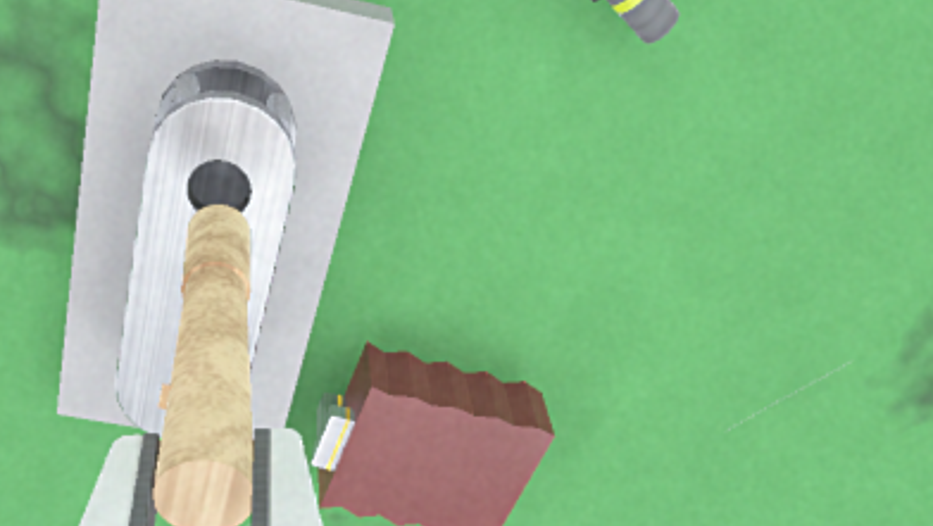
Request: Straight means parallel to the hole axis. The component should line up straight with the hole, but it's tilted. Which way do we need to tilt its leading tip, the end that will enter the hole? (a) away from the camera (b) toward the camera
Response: a
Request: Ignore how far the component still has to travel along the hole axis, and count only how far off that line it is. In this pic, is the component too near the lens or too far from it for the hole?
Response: Too near
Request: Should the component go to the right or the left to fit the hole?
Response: It should go to the left.
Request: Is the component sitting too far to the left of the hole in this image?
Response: No
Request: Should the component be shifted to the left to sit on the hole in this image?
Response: Yes
